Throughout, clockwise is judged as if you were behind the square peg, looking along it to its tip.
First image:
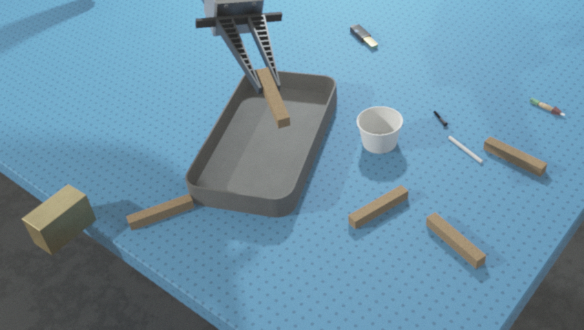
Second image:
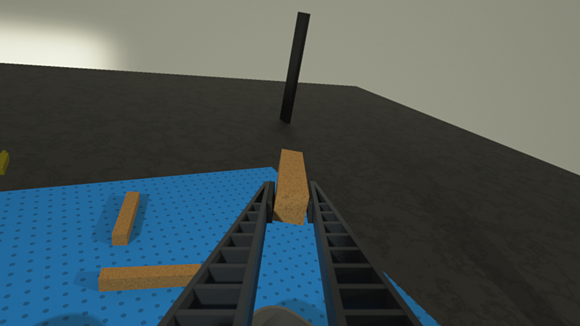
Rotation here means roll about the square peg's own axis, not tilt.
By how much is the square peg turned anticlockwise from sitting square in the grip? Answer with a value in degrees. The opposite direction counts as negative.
-10
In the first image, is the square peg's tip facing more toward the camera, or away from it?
toward
